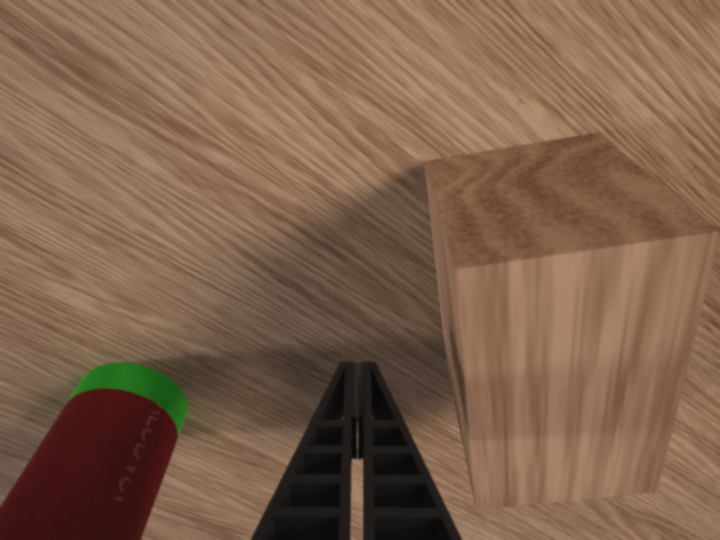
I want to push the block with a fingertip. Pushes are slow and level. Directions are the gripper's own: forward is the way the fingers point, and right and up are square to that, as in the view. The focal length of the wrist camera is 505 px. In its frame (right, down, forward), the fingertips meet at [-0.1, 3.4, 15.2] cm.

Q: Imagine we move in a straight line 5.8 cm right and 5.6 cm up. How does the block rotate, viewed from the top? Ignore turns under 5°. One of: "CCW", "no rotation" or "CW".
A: CW

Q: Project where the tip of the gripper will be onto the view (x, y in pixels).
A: [598, 218]

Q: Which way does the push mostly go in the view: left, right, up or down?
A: right

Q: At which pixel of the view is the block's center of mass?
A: [536, 321]

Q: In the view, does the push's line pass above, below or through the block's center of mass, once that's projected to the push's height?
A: Above it

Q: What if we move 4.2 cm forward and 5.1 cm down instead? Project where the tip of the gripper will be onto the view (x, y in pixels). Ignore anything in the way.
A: [357, 397]

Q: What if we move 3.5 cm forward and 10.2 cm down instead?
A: [357, 484]

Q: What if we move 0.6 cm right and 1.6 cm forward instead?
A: [376, 347]

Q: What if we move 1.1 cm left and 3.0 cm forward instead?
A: [328, 320]
